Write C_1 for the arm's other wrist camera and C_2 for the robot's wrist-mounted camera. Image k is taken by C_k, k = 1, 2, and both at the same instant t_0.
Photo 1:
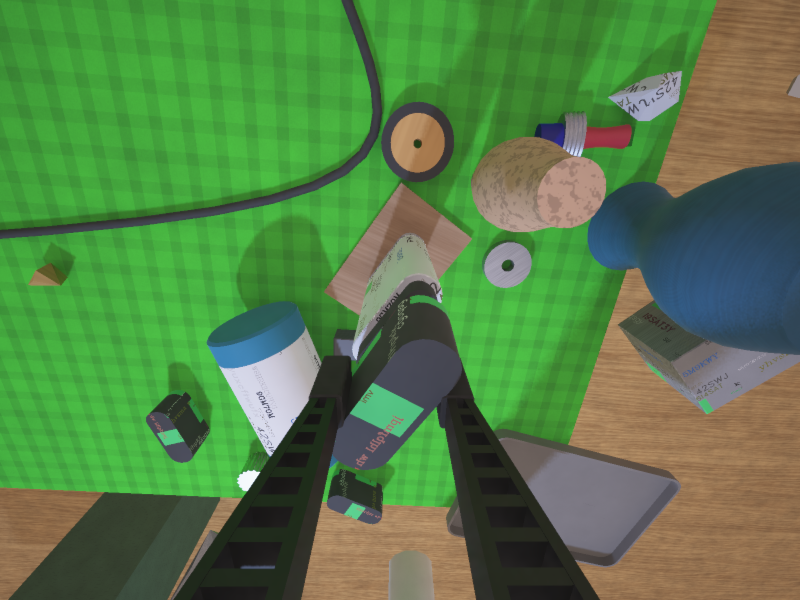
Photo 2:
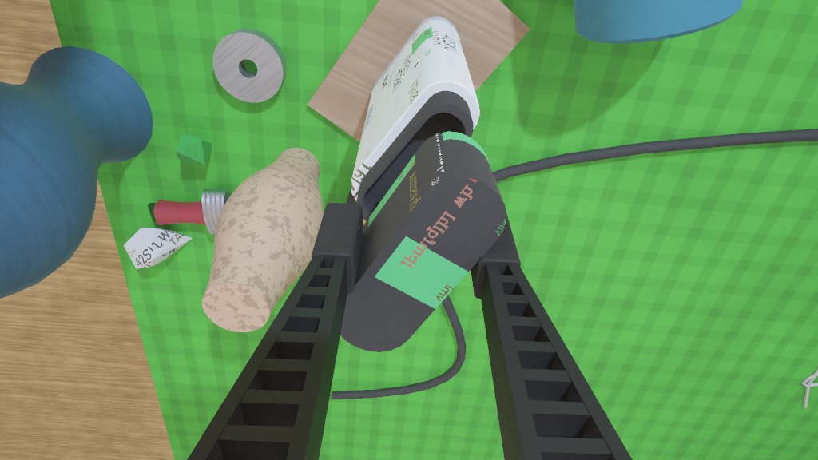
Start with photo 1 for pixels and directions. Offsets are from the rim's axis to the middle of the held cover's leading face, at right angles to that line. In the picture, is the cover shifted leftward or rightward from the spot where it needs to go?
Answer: It's shifted leftward.
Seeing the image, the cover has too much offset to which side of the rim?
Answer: The left
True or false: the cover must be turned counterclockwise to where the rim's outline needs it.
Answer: False
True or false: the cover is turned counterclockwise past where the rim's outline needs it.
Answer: True
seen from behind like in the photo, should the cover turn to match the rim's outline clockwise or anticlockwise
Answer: clockwise
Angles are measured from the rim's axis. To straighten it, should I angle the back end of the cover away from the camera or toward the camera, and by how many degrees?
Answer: Toward the camera, 3.2 degrees
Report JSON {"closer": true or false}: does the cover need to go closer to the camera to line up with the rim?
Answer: {"closer": false}
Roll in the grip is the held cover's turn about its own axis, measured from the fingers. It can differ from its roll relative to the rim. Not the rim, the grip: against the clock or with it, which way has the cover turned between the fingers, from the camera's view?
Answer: with
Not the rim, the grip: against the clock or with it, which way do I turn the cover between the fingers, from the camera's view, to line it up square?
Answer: against
